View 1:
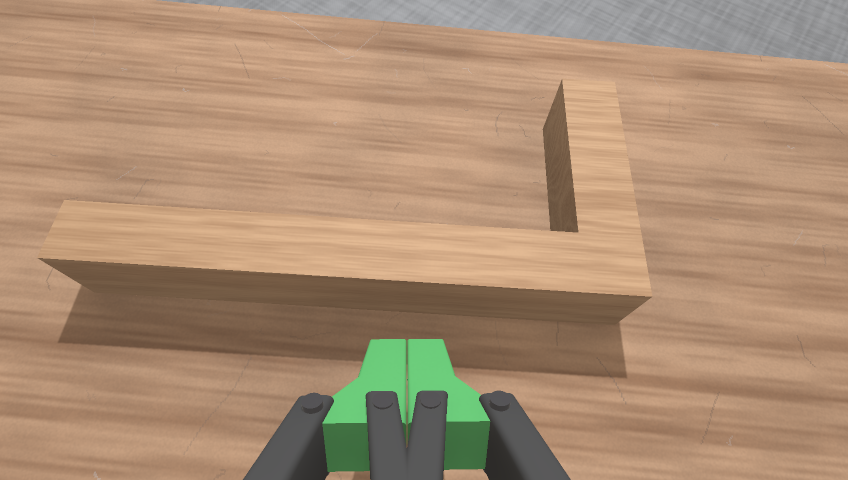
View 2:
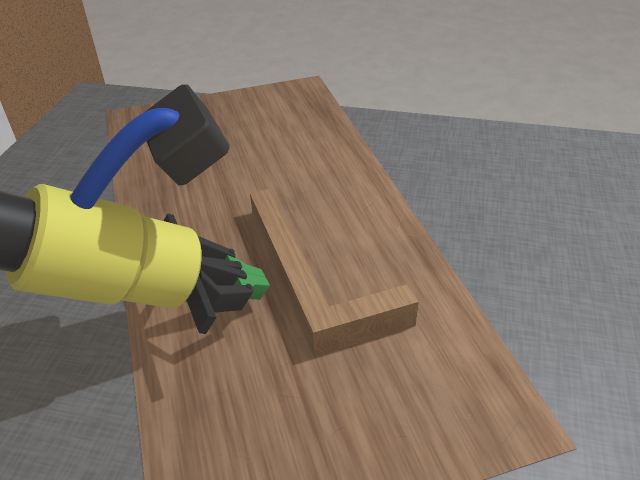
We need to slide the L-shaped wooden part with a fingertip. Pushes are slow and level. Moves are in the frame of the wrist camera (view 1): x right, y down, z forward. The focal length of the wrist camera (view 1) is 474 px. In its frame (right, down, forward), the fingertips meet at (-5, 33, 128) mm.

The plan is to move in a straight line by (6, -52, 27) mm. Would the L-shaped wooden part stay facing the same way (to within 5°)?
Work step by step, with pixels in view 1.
The push goes from (406, 361) to (427, 181).
In view 1, it goes mostly up.
The center of mass is at (421, 239). Projected to the push's height, it's at (421, 233).
The push's line passes through the center of mass.
Pushing up, through the center of mass, slides it with almost no turn.
Answer: Yes

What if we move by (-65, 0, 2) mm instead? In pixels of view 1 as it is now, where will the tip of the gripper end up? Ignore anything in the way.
(170, 360)
